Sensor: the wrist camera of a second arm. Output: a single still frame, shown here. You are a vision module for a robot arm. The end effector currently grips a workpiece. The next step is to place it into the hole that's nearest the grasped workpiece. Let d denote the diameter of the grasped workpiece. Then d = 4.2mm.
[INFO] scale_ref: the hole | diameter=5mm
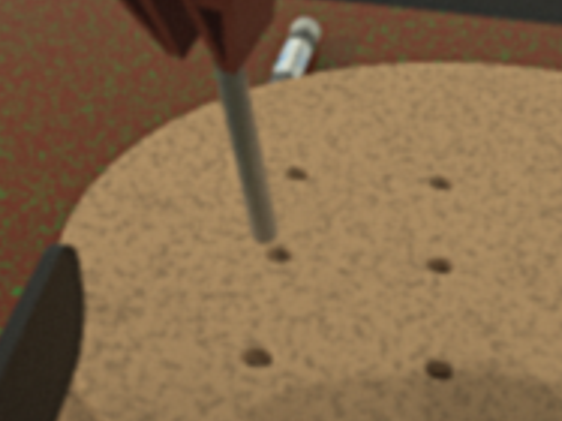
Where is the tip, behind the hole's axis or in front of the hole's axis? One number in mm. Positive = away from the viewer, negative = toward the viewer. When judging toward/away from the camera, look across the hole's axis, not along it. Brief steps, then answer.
Tip at (266, 242), hole at (258, 355)
Gap along the axis ≈ 20.3 mm
Pushed straight in, it lands at (267, 347)
Its miss has a component of 7.5 px away from the viewer
Scale that way ≈ 3.95 px/mm
Offset = 7.5 / 3.95 = 1.9 mm
Answer: 1.9
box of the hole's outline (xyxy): [242, 345, 274, 365]
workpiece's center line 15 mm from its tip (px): (248, 157)
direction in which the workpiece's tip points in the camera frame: [0.13, 0.85, 0.52]
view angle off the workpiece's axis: 57°
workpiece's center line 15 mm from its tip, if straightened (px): (266, 156)
